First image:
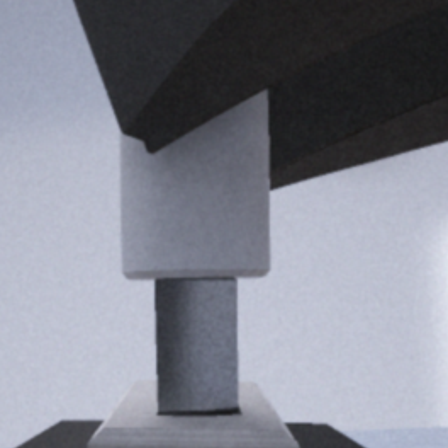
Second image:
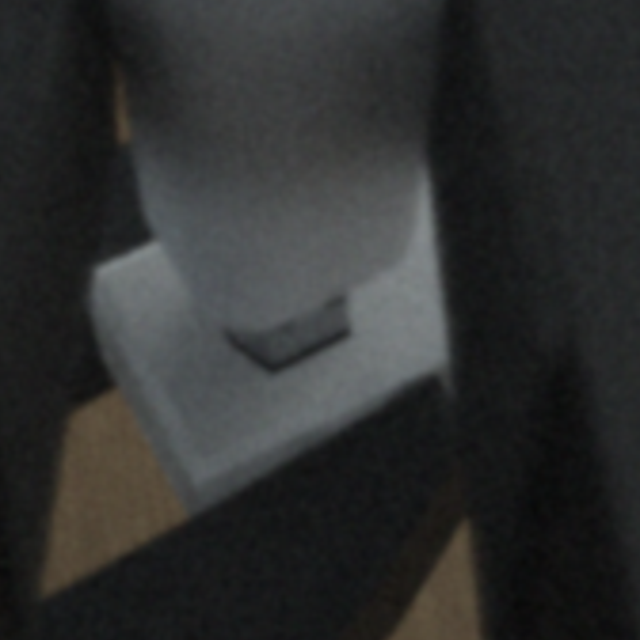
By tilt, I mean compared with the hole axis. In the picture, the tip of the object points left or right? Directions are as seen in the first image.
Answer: right
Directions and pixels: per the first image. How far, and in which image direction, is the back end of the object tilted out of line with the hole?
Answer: 2° to the left
